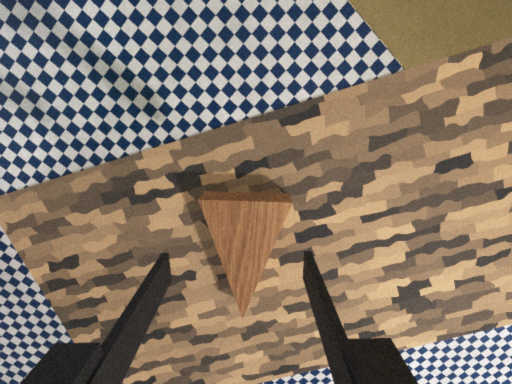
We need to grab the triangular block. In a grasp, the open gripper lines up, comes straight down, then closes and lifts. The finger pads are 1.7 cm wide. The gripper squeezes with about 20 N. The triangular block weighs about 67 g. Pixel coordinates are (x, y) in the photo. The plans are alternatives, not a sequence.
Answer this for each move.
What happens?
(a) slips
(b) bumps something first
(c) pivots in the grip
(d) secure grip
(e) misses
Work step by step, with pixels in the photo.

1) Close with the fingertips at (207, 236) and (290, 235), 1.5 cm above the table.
Way in: clear.
The fingers overlap it by 0.9 cm from their tips.
Width at the pads: 5.8 cm
Once gripped, the pads press on it about 20° from head-on.
Weight: about 67 g
Center of mass: (244, 237), 0.3 cm horizontally from the middle of where it's gripped
The pads can hold that.
Answer: d

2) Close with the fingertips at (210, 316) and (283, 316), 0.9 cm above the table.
Way in: clear.
Between the pads: nothing. They close 0.2 cm to the side of it.
Answer: e

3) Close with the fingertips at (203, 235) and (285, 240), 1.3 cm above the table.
Way in: clear.
The fingers overlap it by 1.2 cm from their tips.
Width at the pads: 5.6 cm
Once gripped, the pads press on it about 20° from head-on.
Weight: about 67 g
Center of mass: (244, 237), 0.0 cm horizontally from the middle of where it's gripped
The pads can hold that.
Answer: d

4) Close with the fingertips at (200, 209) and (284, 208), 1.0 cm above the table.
Way in: a finger hits the triangular block at (288, 212).
Answer: b

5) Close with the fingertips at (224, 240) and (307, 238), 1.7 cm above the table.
Way in: a finger hits the triangular block at (221, 235).
Answer: b
